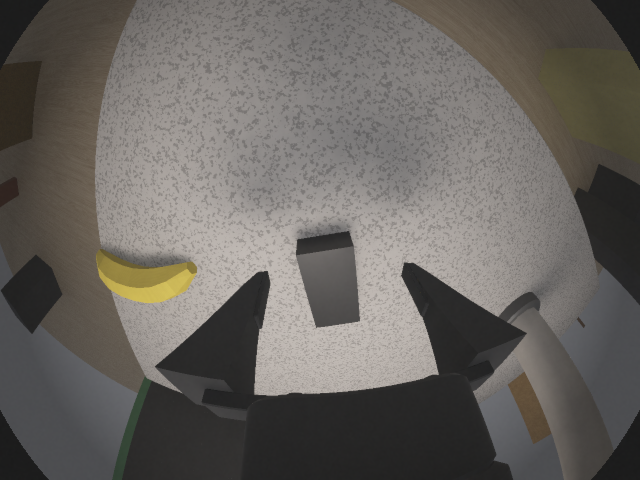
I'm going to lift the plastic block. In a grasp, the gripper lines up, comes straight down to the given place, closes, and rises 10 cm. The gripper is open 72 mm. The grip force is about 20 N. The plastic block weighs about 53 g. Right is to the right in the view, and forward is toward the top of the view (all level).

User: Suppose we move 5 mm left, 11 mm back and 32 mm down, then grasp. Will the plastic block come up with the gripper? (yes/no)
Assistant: yes
